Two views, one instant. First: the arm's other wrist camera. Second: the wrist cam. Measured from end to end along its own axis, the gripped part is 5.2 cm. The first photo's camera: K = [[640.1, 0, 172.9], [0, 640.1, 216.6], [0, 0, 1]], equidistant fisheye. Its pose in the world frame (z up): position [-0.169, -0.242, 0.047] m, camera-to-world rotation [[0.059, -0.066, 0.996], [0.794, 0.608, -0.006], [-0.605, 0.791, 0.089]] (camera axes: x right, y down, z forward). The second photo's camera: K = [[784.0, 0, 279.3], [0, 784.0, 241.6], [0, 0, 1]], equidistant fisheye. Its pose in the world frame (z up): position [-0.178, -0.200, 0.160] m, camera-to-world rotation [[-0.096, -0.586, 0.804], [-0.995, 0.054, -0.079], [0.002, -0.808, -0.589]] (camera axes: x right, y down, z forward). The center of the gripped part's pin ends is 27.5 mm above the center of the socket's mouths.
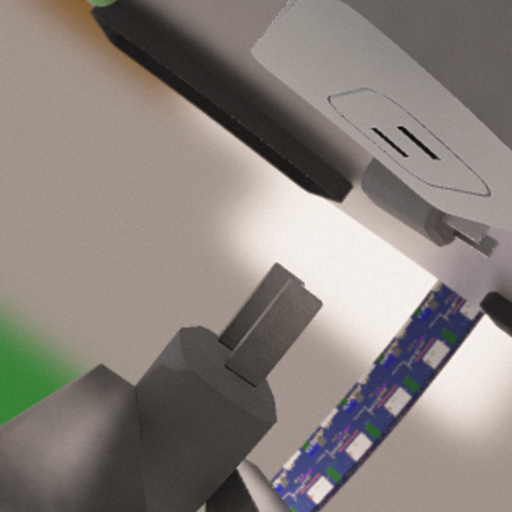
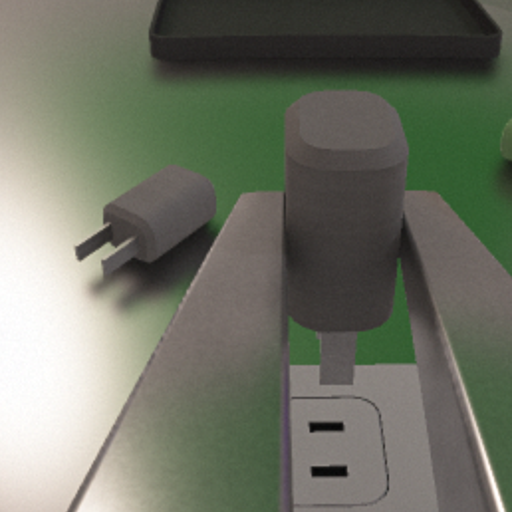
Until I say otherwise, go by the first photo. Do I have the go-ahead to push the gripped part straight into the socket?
Yes. It's lined up and straight, so slide it straight in.
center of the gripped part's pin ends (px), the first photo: [299, 280]
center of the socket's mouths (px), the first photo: [403, 142]
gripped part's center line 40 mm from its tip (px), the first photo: [148, 465]
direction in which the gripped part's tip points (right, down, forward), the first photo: [0.60, -0.80, -0.09]
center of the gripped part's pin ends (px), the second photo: [334, 359]
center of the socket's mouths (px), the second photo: [327, 448]
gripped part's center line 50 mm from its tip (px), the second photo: [344, 130]
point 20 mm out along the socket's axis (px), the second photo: [332, 386]
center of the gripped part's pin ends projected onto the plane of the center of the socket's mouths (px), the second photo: [327, 448]
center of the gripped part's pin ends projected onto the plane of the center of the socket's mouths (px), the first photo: [403, 142]
